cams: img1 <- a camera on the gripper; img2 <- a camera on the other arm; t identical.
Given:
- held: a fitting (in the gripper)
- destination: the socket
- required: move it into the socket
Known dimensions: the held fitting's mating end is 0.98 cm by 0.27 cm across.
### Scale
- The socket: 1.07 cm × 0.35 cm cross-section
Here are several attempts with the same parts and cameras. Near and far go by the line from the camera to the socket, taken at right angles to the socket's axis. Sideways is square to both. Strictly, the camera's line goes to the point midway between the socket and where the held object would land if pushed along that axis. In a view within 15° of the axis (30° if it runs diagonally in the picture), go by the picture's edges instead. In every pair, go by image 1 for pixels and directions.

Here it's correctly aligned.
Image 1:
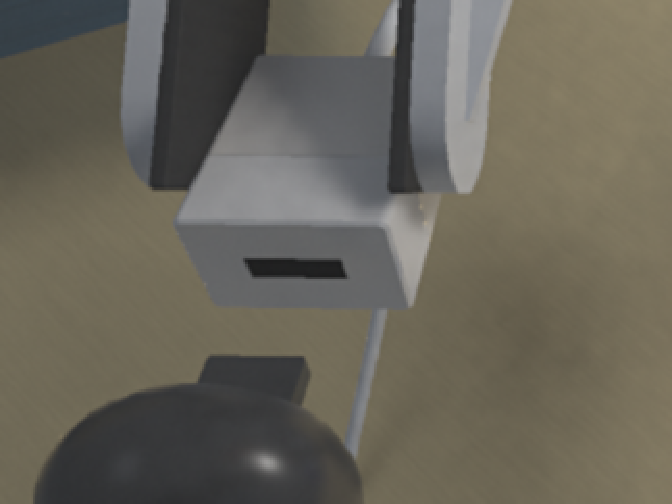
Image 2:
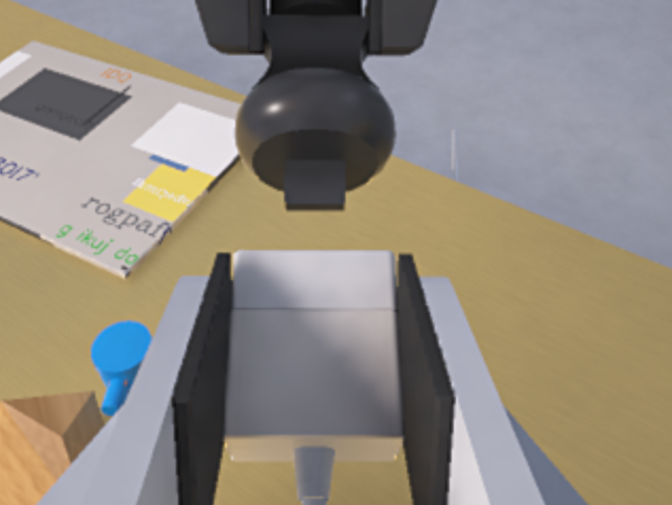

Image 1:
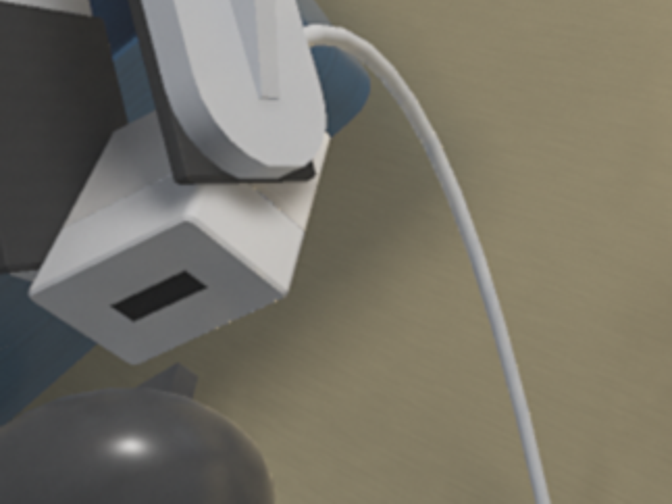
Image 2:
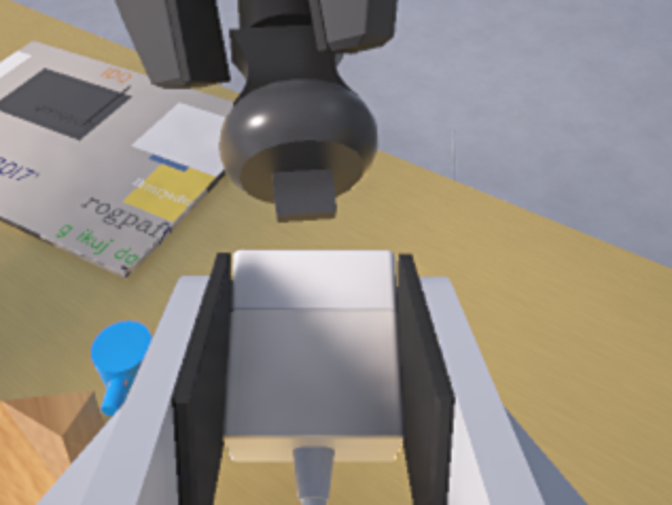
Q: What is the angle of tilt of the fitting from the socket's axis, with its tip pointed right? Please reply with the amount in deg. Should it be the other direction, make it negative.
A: -3

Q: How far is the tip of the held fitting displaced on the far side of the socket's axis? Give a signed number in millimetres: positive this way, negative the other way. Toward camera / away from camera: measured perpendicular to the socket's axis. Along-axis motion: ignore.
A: 0

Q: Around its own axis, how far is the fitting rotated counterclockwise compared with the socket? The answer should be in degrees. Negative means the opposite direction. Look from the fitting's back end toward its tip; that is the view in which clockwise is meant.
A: 2

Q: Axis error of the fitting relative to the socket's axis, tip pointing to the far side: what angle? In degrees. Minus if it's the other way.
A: 5

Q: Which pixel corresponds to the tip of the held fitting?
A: x=151, y=389

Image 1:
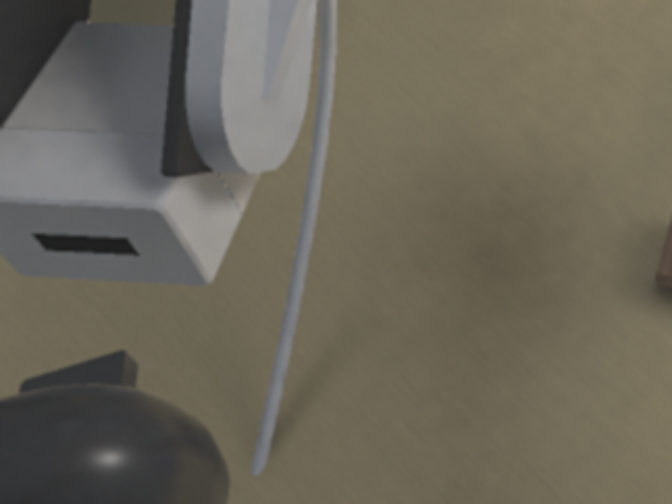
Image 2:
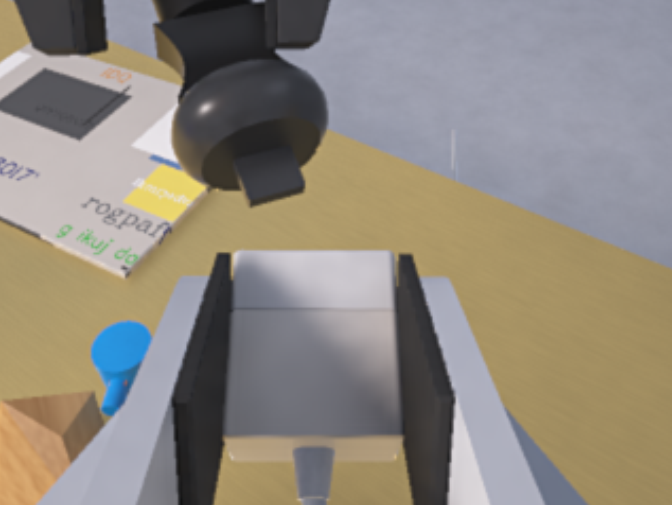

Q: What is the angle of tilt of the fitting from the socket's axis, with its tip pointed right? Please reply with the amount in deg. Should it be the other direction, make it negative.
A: -15

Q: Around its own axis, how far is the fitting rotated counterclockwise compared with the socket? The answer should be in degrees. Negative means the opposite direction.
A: 5

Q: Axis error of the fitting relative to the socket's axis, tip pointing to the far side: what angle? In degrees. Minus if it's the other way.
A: 14

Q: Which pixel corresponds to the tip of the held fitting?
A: x=81, y=370
